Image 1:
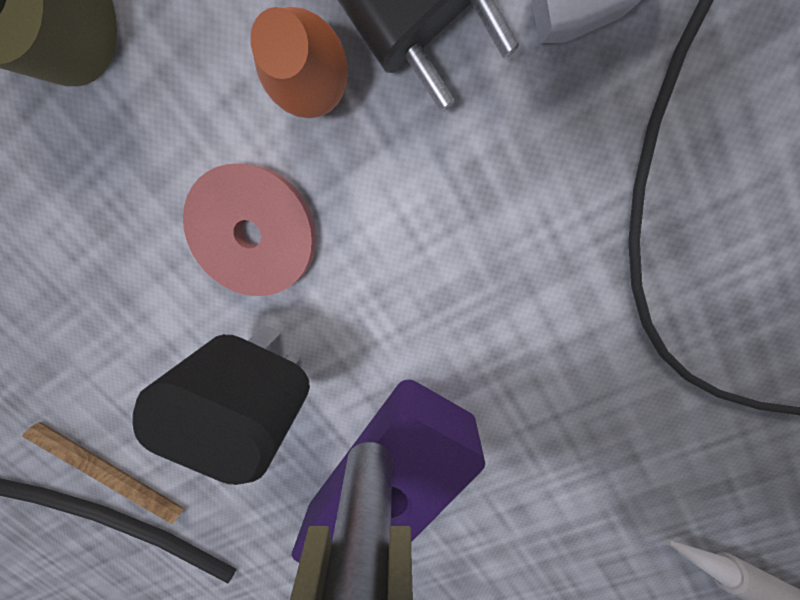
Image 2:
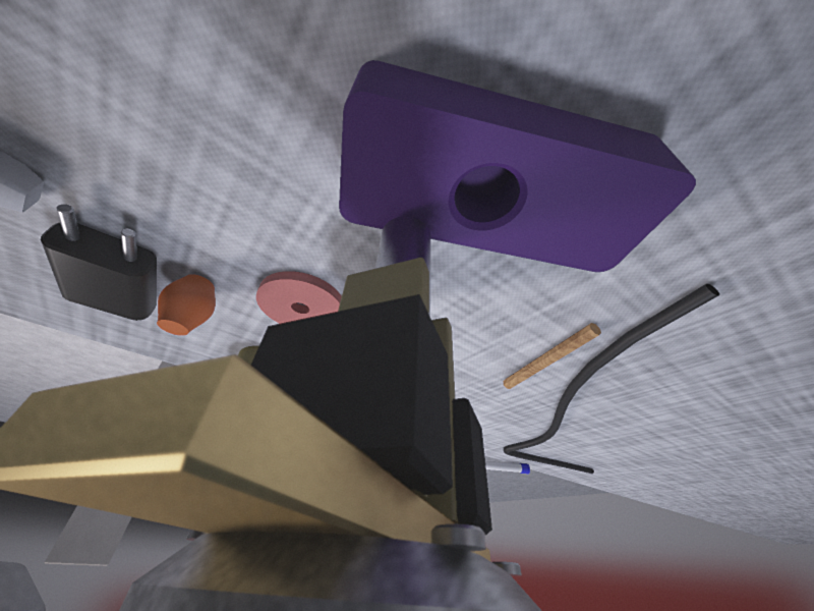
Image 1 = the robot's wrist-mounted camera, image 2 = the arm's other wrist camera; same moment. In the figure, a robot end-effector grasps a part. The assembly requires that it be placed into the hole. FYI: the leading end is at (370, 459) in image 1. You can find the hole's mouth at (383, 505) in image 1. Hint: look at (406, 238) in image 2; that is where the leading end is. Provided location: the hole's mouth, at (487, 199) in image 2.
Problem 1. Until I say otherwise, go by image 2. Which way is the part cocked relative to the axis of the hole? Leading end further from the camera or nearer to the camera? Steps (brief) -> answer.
Leading end at (406, 238)
10 mm back along its center line: (404, 259)
If it were straight, that would be at (403, 261)
The difference has a component of 1.9 px nearer to the camera
At about 2.63 px/mm, that's 1.9 / 2.63 = 0.7 mm
Its rear end leans asin(0.7 / 10) = 4° that way, so its leading end points further from the camera
Answer: Further

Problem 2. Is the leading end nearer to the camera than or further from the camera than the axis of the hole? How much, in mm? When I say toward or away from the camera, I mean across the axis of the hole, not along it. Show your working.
Image 2: leading end at (406, 238), hole at (487, 199)
Image 1: leading end at (370, 459), hole at (383, 505)
Let g be the gap along the axis, d the offset away from image 2's camera, and s the offset to the right in image 2
s ≈ -23.0 mm
In image 2 it looks 5.3 mm out along the axis: 0.57 g + 0.8 d + 0.17 s = 5.3
In image 1 it looks -12.4 mm out along the axis: 0.8 g - 0.08 d + 0.59 s = -12.4
Solving: g = 2.4 mm, d = 9.8 mm
Answer: 9.8 mm further

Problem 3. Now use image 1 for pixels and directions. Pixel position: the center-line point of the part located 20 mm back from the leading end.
(363, 520)

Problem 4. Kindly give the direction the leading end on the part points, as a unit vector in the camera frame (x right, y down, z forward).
[0.00, -0.37, 0.93]

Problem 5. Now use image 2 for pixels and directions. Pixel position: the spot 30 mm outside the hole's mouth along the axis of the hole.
(500, 282)

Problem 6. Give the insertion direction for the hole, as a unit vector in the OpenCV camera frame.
[0.06, -0.79, 0.61]

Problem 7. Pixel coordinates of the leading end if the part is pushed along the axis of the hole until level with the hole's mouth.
(406, 232)

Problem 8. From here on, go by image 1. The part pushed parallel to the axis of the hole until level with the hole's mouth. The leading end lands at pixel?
(371, 453)
